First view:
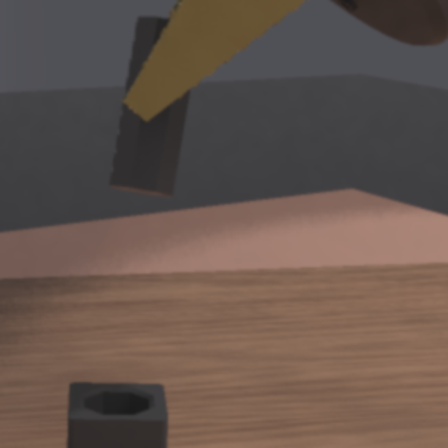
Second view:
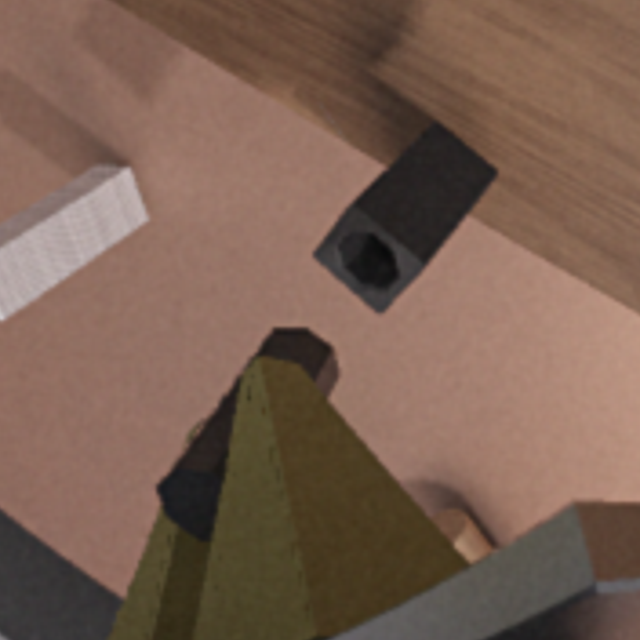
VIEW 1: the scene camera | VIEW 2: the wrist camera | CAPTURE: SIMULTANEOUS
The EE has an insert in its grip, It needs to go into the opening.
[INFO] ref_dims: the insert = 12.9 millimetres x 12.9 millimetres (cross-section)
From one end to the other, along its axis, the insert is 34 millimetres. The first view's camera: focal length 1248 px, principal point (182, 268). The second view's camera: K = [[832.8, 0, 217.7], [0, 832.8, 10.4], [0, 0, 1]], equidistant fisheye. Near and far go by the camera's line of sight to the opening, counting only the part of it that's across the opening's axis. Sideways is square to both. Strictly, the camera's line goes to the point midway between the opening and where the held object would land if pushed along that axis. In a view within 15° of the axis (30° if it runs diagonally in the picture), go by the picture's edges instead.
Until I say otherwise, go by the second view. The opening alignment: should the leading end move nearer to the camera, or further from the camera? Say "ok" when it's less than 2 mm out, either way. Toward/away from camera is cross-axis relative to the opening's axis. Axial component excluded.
further
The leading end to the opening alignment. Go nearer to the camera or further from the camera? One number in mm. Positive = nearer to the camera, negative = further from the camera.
-15.1
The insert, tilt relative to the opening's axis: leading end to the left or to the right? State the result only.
left
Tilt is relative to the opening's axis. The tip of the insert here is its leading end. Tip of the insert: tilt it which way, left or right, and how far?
8° to the right
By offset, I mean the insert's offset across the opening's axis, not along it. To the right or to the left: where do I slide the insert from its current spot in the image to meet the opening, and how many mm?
To the left, 3.4 mm
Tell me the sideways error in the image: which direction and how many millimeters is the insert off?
Right, 3.4 mm
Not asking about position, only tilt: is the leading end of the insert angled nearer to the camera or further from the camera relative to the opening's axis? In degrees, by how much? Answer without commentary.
further, 15 degrees
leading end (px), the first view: (140, 191)
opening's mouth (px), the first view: (117, 400)
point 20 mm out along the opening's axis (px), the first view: (120, 306)
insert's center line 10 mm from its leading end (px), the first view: (148, 143)
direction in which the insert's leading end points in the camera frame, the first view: [-0.17, 0.99, 0.00]
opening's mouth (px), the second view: (366, 261)
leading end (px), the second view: (298, 361)
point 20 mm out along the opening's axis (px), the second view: (311, 318)
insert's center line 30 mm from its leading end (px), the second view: (219, 486)
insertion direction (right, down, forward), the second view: [0.62, -0.32, 0.72]
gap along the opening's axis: 39.9 mm
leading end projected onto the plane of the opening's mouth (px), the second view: (416, 231)
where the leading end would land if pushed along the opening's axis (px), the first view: (133, 374)
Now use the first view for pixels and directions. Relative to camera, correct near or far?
Near
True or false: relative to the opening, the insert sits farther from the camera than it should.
True
